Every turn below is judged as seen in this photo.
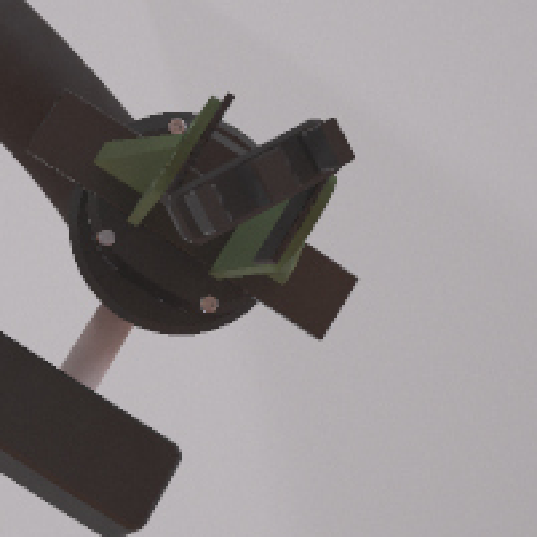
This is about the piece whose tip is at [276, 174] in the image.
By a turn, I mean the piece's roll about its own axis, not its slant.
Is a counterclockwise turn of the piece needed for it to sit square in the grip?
yes
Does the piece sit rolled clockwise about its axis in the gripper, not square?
yes
